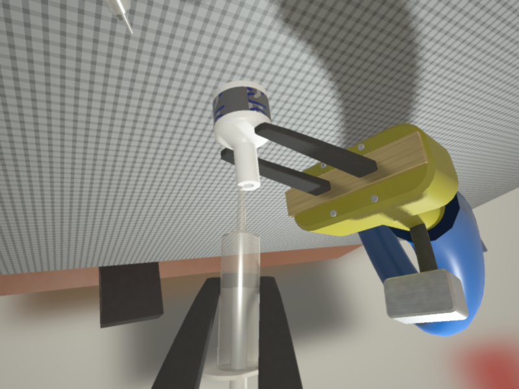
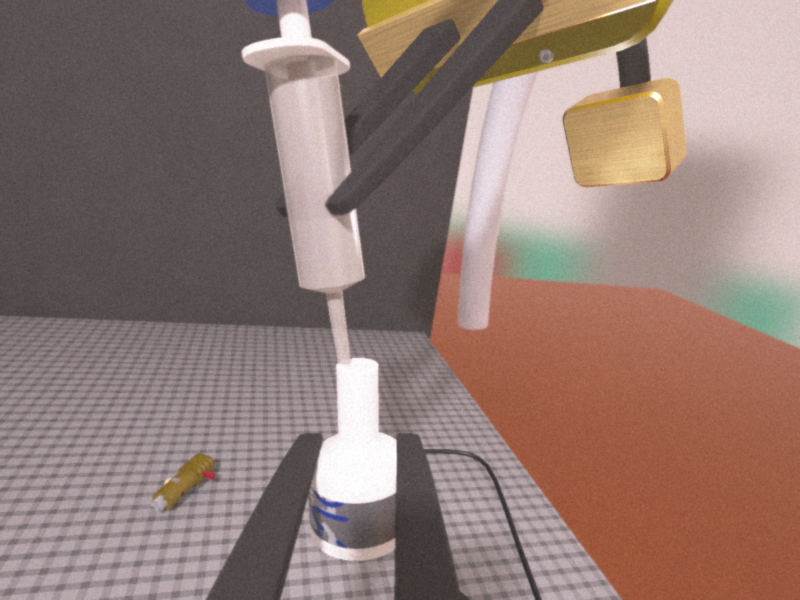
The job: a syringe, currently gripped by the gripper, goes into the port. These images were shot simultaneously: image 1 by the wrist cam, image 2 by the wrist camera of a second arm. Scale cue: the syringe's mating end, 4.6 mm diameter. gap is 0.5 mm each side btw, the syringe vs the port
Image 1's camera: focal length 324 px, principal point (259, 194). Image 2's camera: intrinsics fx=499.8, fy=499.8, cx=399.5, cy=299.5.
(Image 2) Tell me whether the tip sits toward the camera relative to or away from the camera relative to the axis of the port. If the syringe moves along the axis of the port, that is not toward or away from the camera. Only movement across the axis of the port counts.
Away
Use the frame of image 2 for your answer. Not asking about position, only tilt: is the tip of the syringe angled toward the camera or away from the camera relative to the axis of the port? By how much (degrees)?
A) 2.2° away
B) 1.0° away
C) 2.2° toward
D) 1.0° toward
C
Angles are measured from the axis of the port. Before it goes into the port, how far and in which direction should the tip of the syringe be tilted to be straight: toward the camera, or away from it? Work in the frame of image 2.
2.2° away from the camera
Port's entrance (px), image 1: (248, 185)
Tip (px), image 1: (241, 190)
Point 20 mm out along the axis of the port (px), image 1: (252, 223)
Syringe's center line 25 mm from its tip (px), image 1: (240, 238)
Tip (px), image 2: (344, 361)
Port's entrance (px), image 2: (357, 365)
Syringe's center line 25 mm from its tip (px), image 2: (331, 277)
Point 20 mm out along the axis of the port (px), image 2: (356, 299)
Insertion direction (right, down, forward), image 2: [0.00, 0.97, 0.25]
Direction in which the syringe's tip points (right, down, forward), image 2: [0.11, 0.97, 0.22]
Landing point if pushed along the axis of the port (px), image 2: (344, 364)
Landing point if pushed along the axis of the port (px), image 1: (241, 188)
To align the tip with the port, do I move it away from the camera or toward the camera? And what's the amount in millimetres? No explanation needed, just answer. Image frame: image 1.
2.1 mm toward
